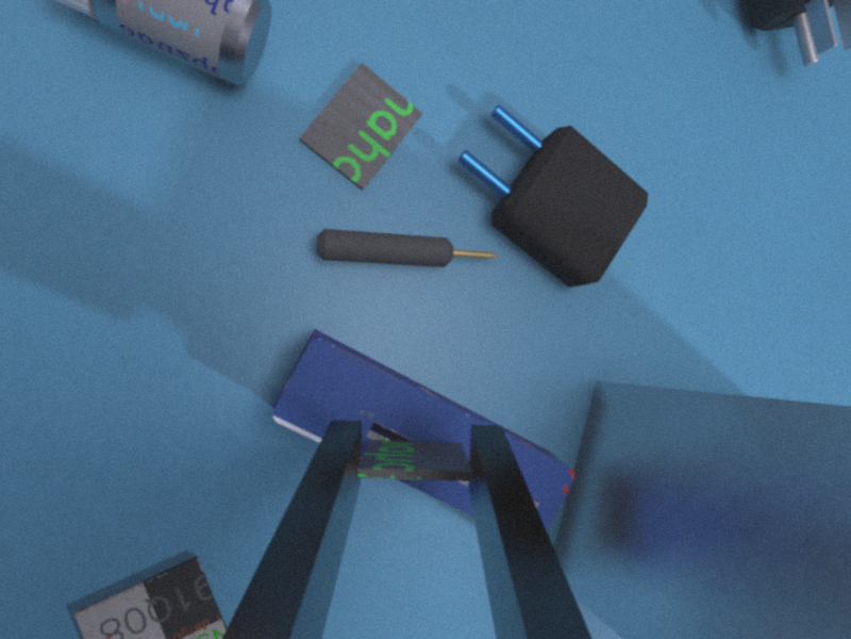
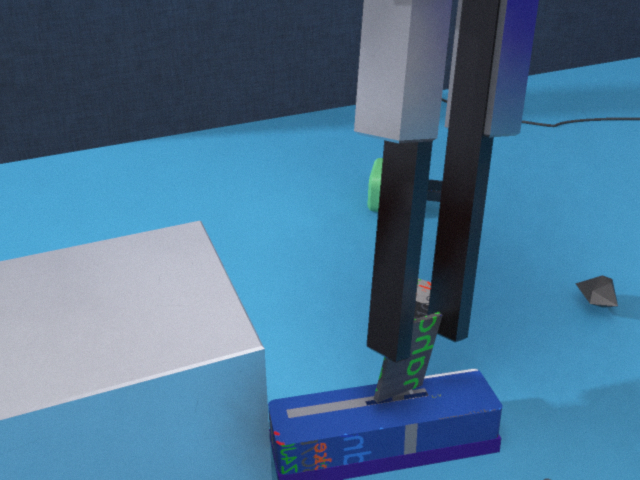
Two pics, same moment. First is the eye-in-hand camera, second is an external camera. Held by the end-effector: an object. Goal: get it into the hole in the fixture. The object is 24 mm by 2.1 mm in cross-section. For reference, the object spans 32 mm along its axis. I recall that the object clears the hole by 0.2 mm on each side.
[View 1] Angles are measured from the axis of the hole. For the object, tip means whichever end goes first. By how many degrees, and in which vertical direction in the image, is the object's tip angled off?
4.6° down
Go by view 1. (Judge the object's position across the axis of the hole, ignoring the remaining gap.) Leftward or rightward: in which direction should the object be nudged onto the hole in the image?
Leftward
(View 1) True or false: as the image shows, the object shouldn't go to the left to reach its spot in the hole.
False
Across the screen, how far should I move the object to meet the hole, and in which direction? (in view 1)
0.6 mm to the left
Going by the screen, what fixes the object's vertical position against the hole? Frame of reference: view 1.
Bring it lower
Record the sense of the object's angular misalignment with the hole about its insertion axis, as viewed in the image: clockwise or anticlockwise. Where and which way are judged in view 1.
anticlockwise
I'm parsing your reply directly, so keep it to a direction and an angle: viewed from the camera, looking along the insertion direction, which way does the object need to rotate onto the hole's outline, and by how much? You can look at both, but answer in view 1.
clockwise 26.4°
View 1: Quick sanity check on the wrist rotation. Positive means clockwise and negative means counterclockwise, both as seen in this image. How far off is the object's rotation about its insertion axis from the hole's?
-26.4°
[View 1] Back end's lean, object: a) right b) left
b
